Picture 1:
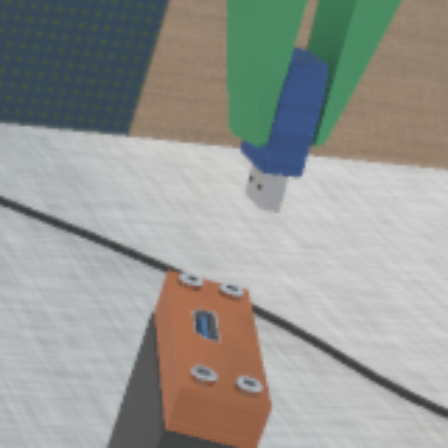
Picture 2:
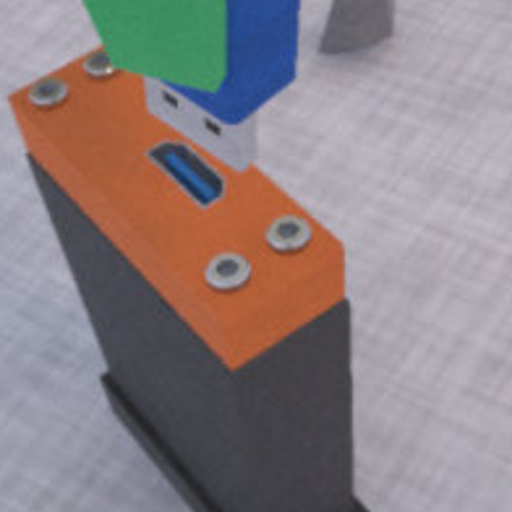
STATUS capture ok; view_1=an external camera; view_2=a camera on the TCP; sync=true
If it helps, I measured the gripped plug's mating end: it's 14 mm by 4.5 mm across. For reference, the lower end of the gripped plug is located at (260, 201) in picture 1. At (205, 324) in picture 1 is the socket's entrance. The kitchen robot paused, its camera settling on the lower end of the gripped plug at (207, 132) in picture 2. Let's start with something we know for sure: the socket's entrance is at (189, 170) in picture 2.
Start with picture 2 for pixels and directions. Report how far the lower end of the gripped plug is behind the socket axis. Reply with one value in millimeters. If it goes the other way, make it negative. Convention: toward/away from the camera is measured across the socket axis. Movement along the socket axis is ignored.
-20.9
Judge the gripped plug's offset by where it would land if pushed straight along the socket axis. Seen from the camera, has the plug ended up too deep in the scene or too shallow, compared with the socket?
Too shallow
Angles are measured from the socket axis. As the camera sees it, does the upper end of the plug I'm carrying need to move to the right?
No
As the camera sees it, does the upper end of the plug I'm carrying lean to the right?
Yes
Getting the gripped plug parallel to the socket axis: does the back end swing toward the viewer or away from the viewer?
Away
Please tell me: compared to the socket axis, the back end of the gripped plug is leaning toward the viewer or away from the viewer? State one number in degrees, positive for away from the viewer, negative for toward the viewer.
-3
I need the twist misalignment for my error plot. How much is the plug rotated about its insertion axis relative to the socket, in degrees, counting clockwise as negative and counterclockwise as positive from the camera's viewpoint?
11°
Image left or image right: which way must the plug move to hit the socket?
Image left
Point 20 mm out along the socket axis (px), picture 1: (232, 246)
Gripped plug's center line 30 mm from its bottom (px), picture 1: (293, 75)
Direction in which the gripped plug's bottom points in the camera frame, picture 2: [0.01, 0.49, 0.87]
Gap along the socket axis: 24.2 mm
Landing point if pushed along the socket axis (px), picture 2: (232, 275)
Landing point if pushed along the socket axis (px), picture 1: (227, 293)
